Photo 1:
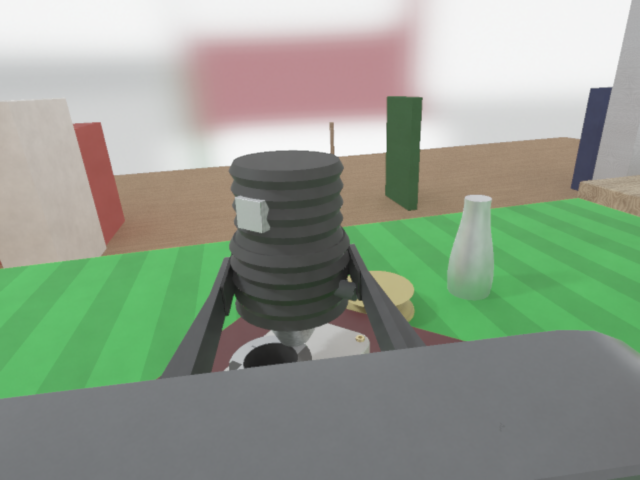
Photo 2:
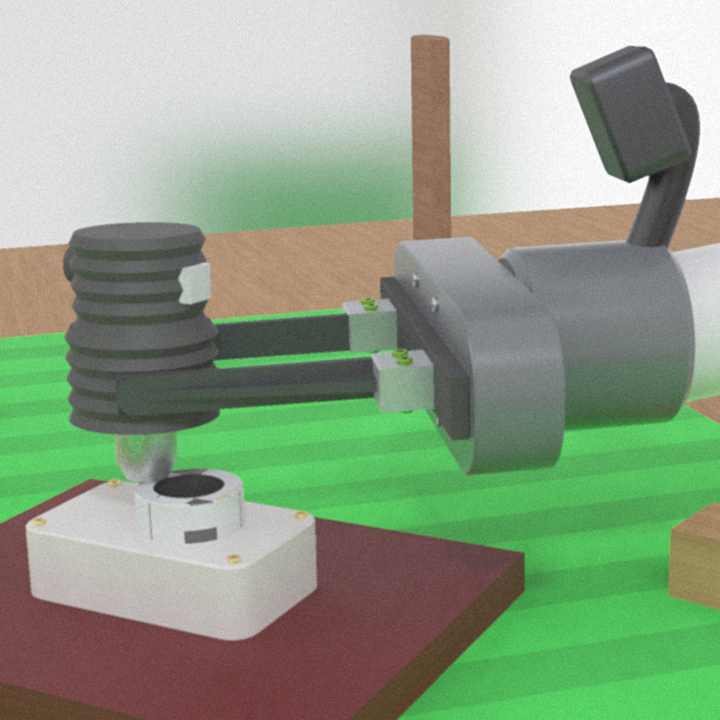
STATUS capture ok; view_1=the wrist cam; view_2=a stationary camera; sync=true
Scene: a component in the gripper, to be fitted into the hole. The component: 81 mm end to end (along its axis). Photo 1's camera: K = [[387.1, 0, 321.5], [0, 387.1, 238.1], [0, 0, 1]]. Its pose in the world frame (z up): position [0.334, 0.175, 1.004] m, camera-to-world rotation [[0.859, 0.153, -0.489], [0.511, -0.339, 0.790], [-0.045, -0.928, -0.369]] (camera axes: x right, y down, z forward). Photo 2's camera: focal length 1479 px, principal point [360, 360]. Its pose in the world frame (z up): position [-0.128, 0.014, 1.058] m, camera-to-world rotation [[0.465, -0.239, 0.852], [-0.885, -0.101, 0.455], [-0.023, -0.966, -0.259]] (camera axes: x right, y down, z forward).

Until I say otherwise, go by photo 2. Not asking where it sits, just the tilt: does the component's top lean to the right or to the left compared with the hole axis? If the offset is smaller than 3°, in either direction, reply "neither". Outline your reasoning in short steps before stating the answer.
Tip at [147, 475]
50 mm back along its center line: [141, 326]
If it were straight, that would be at [138, 327]
The difference has a component of 3.0 px to the right
At about 3.16 px/mm, that's 3.0 / 3.16 = 0.9 mm
Its top leans asin(0.9 / 50) = 1° that way, so its tip points to the left
Answer: neither
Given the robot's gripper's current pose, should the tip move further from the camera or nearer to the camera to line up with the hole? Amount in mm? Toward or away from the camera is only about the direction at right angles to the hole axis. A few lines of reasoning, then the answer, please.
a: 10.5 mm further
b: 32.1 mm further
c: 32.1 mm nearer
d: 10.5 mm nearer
Photo 2: tip at [147, 475], hole at [188, 485]
Photo 1: tip at [294, 336], hole at [270, 359]
Let g be the gap along the axis, d the offset away from photo 2's camera, and s the offset to the right in photo 2
s ≈ -13.1 mm
In photo 2 it looks 4.3 mm out along the axis: 0.94 g + 0.33 d = 4.3
In photo 1 it looks 11.7 mm across the axis (right is positive): 0.99 d - 0.1 s = 11.7
Solving: g = 0.9 mm, d = 10.5 mm
Answer: d
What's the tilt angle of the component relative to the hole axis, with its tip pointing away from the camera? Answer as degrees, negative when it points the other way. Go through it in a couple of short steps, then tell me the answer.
Tip at [147, 475]
50 mm back along its center line: [141, 326]
If it were straight, that would be at [138, 327]
The difference has a component of 1.3 px further from the camera
At about 0.72 px/mm, that's 1.3 / 0.72 = 1.8 mm
Its top leans asin(1.8 / 50) = 2° that way, so its tip points nearer to the camera
Answer: -2
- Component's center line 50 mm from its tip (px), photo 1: [289, 235]
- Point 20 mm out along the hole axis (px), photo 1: [266, 319]
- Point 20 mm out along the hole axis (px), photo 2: [185, 426]
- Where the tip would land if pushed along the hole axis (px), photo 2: [147, 478]
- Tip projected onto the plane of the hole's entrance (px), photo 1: [294, 338]
